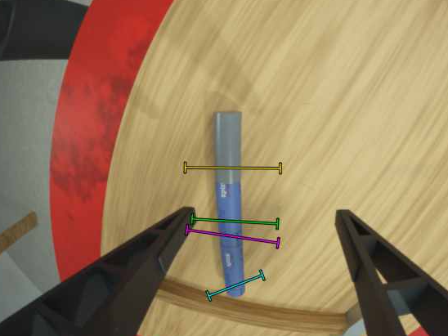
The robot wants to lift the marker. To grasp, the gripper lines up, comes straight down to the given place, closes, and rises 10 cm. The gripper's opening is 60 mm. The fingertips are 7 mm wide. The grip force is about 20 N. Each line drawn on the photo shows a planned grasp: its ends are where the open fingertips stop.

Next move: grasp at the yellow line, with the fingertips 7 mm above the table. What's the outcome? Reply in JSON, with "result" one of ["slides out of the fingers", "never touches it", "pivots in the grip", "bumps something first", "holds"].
{"result": "holds"}
